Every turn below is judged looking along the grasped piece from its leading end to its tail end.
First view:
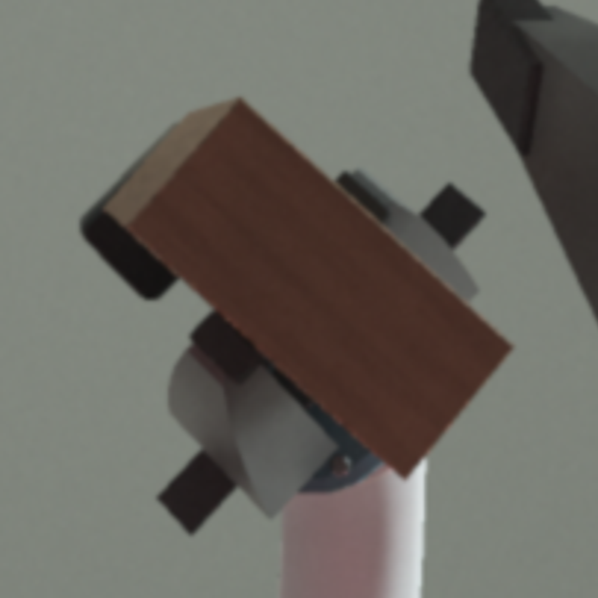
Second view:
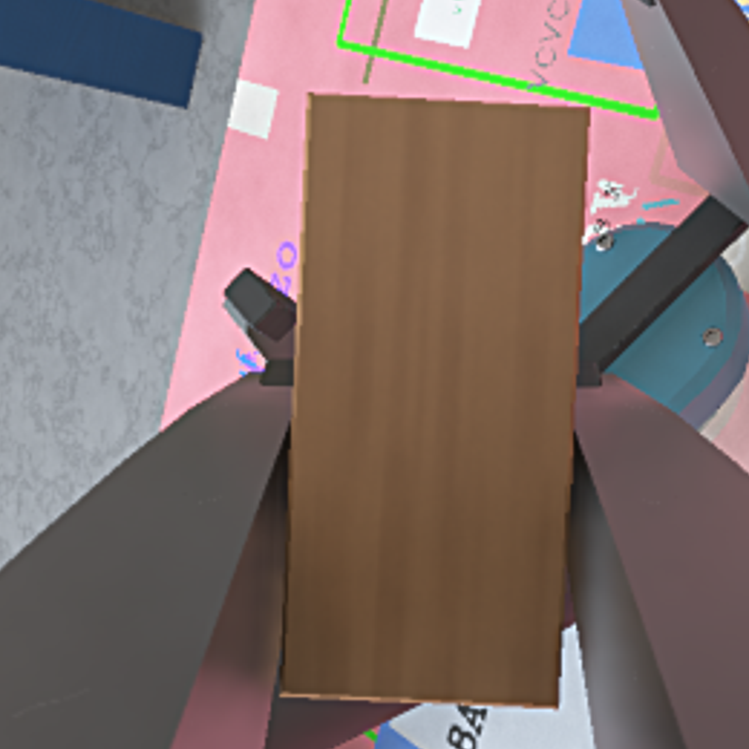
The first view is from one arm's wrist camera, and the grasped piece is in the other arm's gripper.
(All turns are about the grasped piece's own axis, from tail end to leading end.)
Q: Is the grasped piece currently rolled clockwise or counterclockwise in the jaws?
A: counterclockwise
